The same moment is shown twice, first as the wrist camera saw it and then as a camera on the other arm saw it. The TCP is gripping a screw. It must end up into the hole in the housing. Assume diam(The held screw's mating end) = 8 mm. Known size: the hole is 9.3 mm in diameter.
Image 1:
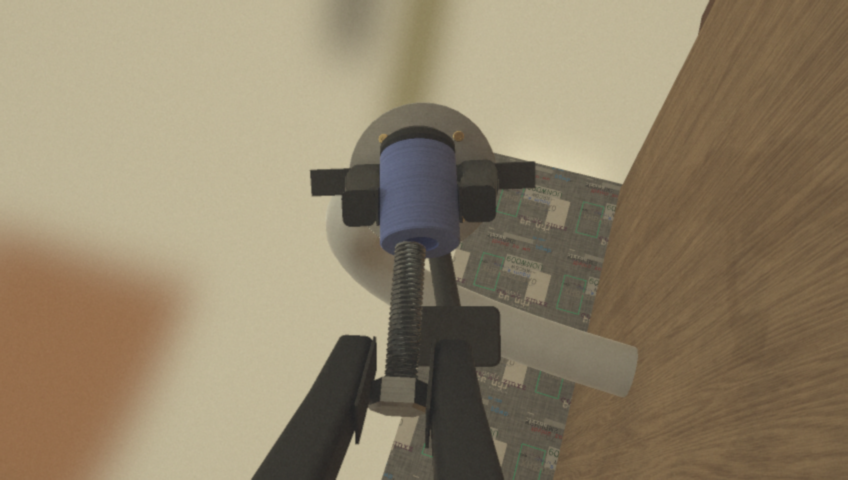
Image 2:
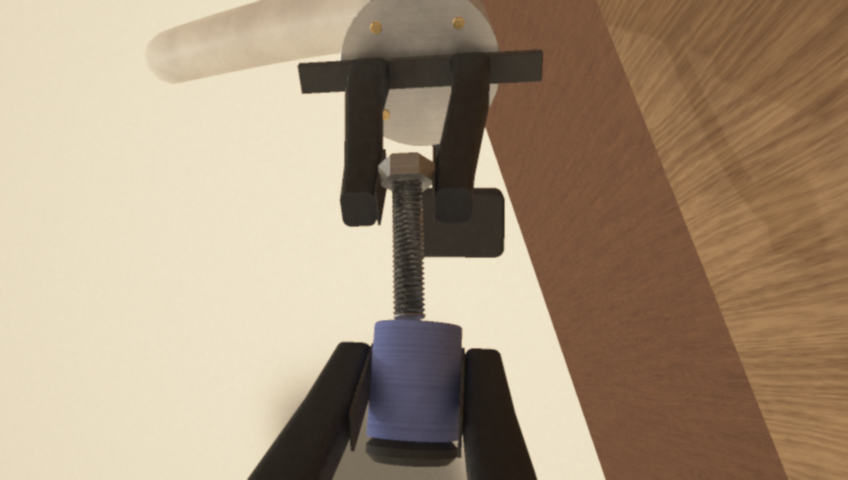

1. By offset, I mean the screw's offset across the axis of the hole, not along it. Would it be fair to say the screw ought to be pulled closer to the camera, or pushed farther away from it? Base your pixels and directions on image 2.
pulled
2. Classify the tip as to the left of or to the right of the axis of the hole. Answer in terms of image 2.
left
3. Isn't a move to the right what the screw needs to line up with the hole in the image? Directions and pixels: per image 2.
Yes
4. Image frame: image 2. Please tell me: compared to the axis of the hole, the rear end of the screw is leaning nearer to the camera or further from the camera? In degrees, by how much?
further, 3°
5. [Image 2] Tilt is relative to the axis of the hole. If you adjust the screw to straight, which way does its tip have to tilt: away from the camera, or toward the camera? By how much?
Away from the camera, 3 degrees
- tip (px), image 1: (410, 247)
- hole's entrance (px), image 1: (420, 244)
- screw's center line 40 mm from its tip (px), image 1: (398, 409)
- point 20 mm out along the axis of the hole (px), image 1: (422, 320)
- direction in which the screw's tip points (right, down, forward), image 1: [0.06, -0.89, 0.45]
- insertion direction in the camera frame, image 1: [-0.03, -0.91, 0.41]
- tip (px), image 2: (409, 318)
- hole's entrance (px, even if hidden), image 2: (418, 324)
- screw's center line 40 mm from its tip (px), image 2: (406, 163)
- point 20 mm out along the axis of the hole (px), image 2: (423, 241)
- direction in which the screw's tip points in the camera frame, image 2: [0.03, 0.96, -0.29]
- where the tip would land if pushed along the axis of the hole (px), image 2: (408, 325)
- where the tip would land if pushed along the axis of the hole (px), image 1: (410, 241)
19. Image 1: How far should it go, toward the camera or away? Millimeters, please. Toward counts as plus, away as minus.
-2.0 mm
